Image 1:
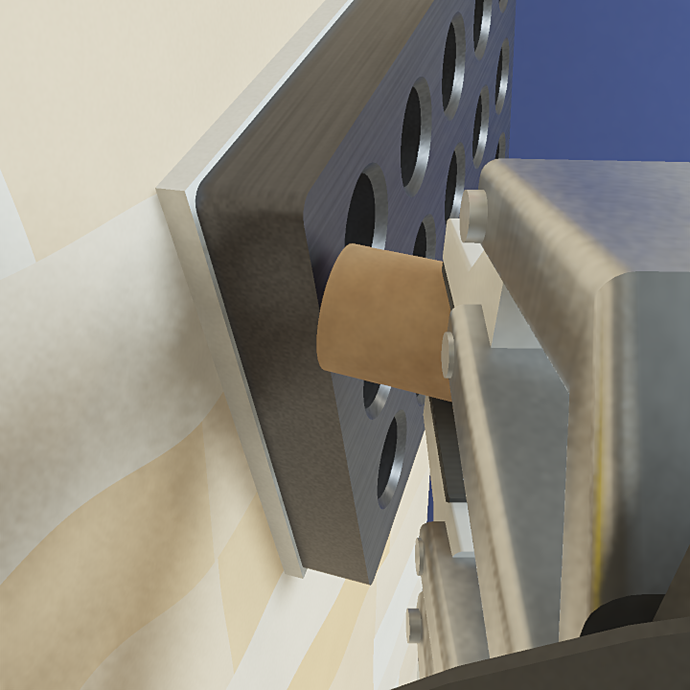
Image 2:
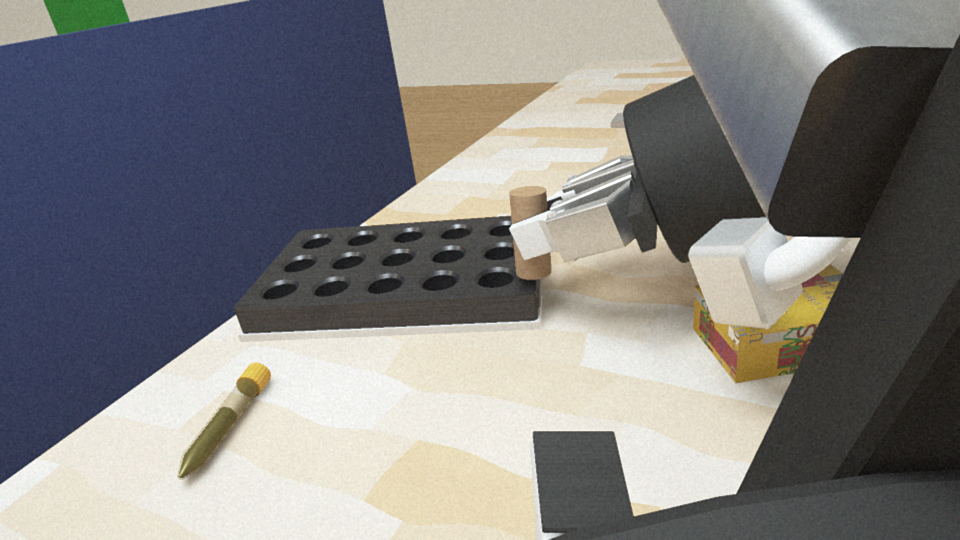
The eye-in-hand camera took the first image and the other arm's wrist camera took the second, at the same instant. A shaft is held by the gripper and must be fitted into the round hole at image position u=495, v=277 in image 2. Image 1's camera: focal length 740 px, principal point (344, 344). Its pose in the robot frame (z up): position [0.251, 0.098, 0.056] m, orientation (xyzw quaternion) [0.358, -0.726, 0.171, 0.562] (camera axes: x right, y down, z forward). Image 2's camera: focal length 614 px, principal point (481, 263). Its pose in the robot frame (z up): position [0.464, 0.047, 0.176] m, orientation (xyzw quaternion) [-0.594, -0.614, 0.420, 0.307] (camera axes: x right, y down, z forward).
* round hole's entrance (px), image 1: (367, 232)
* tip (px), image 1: (340, 307)
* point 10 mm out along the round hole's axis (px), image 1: (426, 238)
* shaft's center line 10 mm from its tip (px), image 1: (407, 322)
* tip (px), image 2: (533, 272)
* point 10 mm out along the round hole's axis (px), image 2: (493, 260)
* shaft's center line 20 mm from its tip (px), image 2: (531, 236)
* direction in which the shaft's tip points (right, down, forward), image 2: [0.10, 0.92, 0.38]
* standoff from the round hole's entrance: 2.8 mm
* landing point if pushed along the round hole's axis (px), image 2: (534, 276)
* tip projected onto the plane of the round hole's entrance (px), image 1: (322, 304)
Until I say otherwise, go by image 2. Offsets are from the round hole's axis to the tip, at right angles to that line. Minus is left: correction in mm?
-20.5 mm
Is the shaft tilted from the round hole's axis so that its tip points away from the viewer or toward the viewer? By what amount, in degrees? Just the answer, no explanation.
toward, 5°
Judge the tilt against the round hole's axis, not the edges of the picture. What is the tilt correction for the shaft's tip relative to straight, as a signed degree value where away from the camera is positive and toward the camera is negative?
+5°
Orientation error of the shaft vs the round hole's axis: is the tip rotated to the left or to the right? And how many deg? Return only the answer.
left, 1°
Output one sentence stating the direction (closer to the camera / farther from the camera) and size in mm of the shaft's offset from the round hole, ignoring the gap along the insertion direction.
The shaft is 4.4 mm closer to the camera.
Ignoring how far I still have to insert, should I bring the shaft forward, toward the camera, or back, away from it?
I should bring it back.
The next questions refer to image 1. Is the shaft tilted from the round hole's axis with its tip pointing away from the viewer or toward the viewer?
toward
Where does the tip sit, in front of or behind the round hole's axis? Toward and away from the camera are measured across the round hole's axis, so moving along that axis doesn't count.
in front
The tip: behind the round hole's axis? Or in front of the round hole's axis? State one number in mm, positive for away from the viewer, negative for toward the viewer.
-17.2
